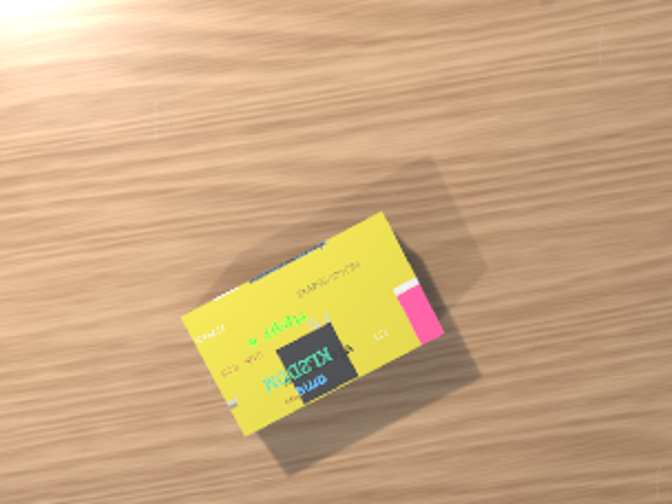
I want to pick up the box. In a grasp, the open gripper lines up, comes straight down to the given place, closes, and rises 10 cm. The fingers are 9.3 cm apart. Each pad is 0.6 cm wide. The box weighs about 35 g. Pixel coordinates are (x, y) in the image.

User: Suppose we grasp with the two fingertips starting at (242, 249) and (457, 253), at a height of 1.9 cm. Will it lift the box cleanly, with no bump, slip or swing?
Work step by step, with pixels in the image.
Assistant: Way in: clear.
The fingers overlap it by 0.7 cm from their tips.
They meet a corner or a slope.
That's too steep for friction to hold.
Answer: No.
